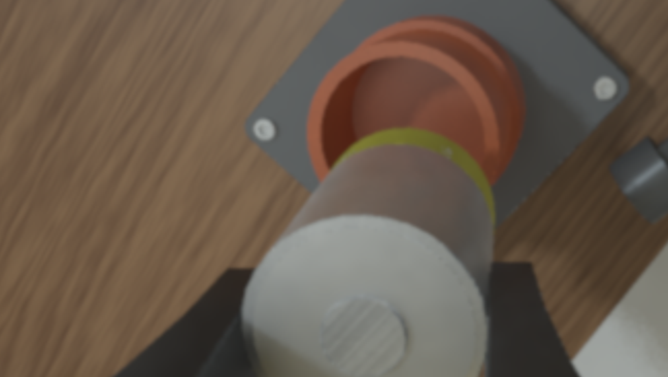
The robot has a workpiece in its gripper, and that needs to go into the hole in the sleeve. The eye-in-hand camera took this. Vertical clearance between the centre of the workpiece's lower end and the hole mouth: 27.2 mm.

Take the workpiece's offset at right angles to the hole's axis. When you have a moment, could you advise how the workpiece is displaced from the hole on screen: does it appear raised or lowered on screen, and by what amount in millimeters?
Lowered, 8.4 mm

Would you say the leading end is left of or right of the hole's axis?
Right

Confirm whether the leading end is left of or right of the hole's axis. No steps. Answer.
Right
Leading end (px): (408, 213)
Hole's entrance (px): (402, 141)
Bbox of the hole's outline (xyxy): [320, 56, 484, 220]
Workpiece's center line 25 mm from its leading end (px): (394, 252)
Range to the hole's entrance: 21.5 cm
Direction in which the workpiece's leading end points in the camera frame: [-0.01, -0.35, 0.94]
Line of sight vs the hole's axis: 16.4°
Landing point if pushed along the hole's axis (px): (433, 180)
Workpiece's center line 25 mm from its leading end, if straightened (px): (380, 252)
